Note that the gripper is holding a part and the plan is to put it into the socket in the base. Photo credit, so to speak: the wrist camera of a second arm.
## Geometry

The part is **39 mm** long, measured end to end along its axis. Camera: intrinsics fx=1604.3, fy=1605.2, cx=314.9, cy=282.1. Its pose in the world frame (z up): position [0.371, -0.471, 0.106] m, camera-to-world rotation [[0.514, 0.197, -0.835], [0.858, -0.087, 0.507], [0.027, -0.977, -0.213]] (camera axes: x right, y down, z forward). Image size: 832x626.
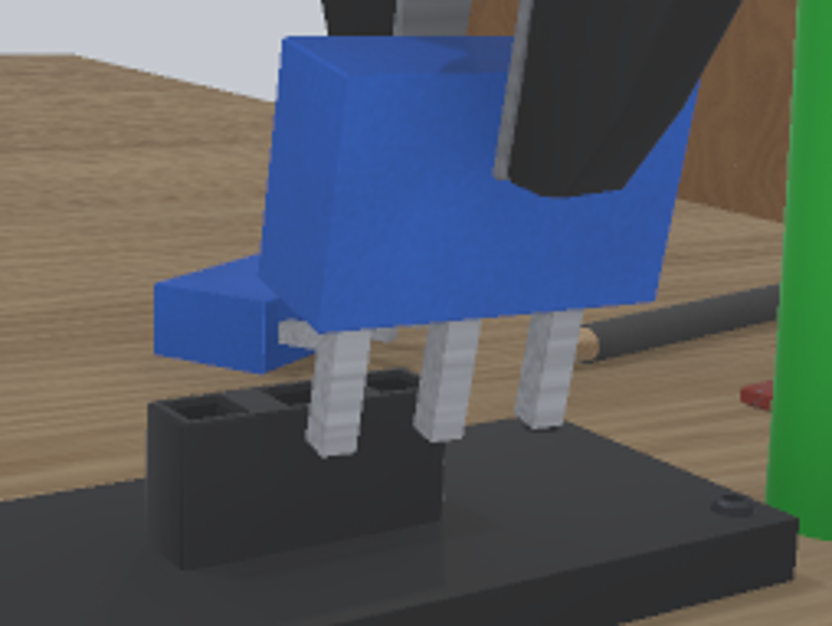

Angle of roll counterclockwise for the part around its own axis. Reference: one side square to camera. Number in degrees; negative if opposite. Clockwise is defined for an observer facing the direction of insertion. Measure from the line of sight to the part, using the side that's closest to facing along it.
34
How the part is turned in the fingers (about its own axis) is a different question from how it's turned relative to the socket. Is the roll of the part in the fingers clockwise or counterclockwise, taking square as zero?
Clockwise
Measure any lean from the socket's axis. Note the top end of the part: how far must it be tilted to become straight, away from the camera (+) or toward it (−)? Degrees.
9°
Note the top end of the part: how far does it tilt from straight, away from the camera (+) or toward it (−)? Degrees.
-9°
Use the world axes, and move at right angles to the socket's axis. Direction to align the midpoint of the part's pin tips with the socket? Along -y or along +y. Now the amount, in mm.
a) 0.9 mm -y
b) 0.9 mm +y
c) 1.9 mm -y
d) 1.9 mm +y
c
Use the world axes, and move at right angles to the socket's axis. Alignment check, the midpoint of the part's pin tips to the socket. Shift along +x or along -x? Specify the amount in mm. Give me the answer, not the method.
-x, 23.6 mm
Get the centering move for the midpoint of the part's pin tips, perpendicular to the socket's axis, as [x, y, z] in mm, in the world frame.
[-23.6, -1.9, 0.0]
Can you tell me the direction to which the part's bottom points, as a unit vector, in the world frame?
[-0.18, 0.01, -0.98]
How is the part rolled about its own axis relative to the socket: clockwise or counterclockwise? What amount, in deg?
Clockwise, 4°
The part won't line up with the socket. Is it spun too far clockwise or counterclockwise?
It's spun 4° too far clockwise.
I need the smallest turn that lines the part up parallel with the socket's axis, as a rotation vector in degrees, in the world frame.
[-1, -11, 0]
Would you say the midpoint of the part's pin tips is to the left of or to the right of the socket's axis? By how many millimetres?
Right, 14.5 mm
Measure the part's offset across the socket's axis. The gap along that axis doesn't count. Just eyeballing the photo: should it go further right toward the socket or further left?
It should go further left.
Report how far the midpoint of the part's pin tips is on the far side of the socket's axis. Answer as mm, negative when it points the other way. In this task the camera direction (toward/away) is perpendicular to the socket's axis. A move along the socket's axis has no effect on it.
-18.7
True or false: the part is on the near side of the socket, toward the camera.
True
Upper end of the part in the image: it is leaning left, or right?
right
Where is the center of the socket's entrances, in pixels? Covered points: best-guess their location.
(301, 393)
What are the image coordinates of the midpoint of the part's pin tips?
(437, 432)
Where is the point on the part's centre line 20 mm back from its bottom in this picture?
(466, 245)
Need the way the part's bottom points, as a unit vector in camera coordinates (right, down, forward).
[-0.11, 0.92, 0.37]
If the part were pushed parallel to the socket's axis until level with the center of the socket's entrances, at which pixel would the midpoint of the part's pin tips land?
(436, 451)
